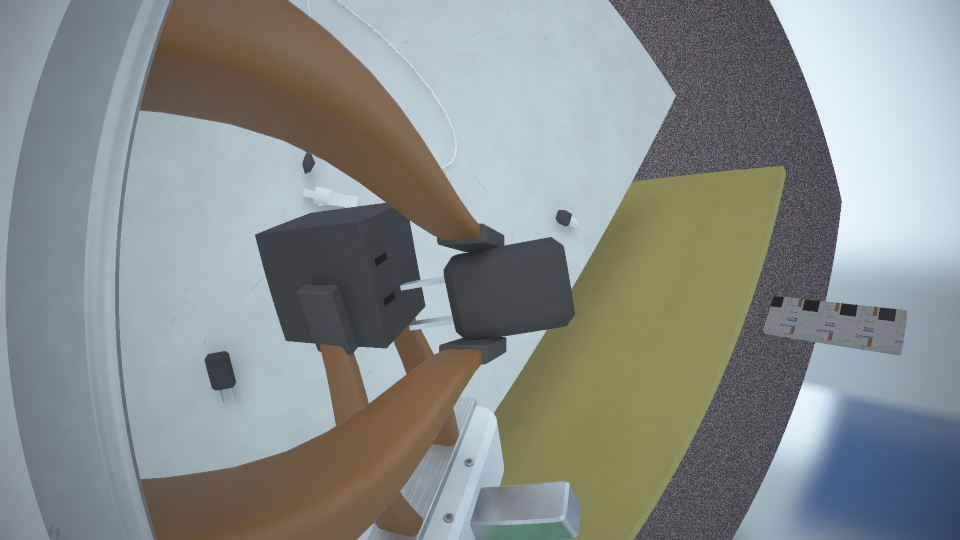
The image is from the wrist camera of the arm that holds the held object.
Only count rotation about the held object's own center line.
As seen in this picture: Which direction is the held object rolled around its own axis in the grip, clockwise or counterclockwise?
Counterclockwise
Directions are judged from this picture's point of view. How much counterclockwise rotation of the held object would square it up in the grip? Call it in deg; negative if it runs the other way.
-11
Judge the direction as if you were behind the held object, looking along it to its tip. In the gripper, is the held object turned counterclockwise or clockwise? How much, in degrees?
11 degrees counterclockwise
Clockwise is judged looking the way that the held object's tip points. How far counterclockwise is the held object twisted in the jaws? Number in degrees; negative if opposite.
11
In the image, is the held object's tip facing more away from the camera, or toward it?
Away
